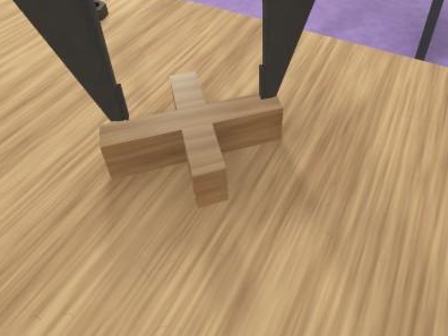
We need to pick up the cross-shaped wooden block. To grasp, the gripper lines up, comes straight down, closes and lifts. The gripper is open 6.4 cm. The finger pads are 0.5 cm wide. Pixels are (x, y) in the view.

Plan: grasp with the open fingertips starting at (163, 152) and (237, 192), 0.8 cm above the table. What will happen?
A finger hits the cross-shaped wooden block on the way in.
